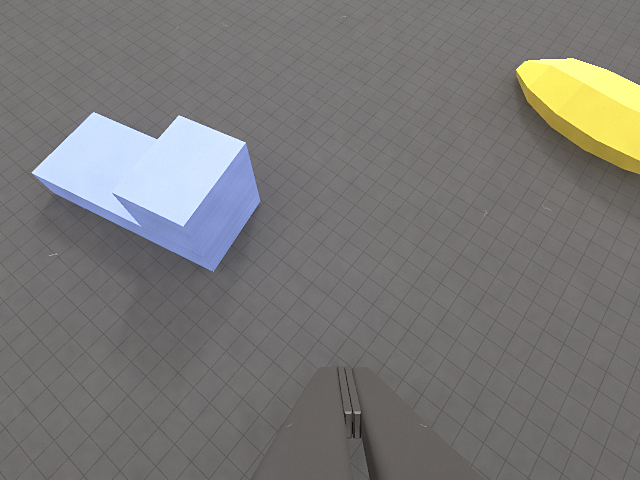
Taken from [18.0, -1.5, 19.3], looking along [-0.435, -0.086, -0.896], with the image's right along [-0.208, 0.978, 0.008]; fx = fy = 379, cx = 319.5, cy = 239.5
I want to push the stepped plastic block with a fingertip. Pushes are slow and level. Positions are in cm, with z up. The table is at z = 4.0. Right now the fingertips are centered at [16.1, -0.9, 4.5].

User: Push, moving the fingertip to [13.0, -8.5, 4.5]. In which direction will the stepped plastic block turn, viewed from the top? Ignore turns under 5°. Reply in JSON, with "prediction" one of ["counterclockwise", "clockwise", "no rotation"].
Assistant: {"prediction": "no rotation"}

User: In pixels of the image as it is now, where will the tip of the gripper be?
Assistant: [181, 259]

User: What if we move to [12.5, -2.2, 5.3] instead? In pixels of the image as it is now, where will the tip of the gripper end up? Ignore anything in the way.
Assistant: [328, 270]

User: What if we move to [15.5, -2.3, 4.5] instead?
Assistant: [311, 351]

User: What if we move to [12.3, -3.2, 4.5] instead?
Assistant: [306, 269]

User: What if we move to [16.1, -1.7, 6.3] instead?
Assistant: [324, 363]
